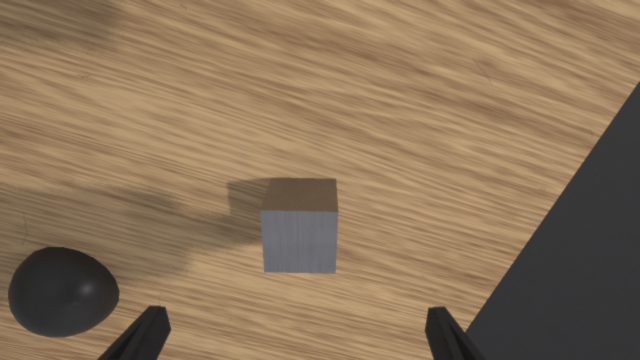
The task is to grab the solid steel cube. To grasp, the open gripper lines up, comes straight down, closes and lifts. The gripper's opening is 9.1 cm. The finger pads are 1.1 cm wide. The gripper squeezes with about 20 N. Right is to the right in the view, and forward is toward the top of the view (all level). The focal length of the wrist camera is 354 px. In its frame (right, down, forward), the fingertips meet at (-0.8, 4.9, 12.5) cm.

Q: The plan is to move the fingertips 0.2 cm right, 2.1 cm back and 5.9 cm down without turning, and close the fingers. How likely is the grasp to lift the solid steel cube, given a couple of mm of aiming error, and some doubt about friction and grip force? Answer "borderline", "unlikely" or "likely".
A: borderline
